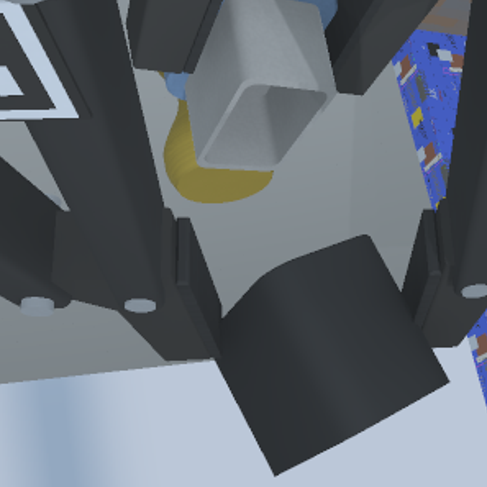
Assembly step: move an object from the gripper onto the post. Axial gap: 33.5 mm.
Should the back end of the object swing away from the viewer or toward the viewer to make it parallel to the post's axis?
Toward
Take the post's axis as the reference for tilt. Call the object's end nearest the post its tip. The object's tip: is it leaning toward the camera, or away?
toward
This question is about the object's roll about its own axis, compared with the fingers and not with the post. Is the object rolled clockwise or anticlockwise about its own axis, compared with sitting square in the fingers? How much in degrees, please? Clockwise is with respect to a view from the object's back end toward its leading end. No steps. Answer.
Clockwise, 28°
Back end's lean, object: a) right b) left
a
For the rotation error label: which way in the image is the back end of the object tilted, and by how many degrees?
Right, 17°
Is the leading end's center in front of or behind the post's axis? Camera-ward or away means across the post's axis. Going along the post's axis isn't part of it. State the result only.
Behind
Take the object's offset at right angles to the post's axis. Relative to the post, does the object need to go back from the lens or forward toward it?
Forward toward the lens, 5.3 mm.
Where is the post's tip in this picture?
(263, 129)
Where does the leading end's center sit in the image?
(283, 290)
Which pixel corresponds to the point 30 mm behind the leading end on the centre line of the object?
(353, 421)
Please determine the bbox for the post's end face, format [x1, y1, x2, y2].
[193, 75, 341, 172]
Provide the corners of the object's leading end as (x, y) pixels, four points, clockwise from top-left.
(266, 267), (380, 227), (295, 306), (196, 346)
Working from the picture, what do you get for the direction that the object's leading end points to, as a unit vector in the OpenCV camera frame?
[-0.48, -0.87, 0.10]
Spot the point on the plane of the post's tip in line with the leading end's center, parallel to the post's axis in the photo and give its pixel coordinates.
(256, 143)
